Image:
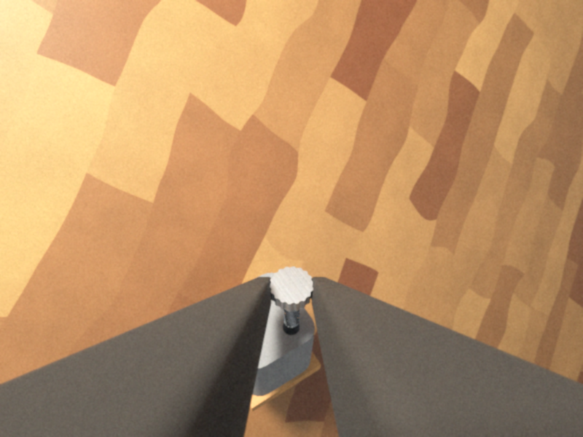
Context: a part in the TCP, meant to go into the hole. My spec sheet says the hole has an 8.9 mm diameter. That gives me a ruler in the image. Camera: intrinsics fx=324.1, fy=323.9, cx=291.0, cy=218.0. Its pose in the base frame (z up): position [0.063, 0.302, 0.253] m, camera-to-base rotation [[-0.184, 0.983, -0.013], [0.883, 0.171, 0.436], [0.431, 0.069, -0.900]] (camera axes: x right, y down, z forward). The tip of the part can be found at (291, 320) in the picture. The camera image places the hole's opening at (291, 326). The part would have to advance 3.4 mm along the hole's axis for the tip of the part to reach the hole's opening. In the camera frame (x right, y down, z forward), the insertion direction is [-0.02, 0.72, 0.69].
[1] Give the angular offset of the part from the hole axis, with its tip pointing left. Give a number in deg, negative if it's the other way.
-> -1
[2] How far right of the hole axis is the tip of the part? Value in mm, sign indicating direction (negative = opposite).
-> 0.1
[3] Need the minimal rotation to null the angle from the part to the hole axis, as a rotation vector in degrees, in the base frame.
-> [-1, -1, -1]
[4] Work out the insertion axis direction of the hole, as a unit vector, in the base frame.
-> [0.70, 0.41, -0.58]
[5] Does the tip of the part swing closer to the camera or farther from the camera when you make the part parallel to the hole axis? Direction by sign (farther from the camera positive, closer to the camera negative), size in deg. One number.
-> -1
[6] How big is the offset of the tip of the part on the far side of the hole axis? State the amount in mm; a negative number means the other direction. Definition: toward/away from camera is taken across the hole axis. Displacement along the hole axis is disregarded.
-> 1.7
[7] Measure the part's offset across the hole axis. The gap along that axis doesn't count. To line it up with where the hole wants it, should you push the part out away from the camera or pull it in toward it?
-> Pull in
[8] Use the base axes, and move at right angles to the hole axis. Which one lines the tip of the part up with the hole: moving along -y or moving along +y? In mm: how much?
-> 0.4 mm -y
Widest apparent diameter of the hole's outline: 17 px
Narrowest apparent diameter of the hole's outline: 16 px
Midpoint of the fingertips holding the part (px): (291, 290)
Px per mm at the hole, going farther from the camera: 1.8
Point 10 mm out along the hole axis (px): (291, 317)
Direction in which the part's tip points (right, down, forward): [0.00, 0.70, 0.71]
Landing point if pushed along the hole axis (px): (291, 323)
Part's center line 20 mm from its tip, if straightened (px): (292, 299)
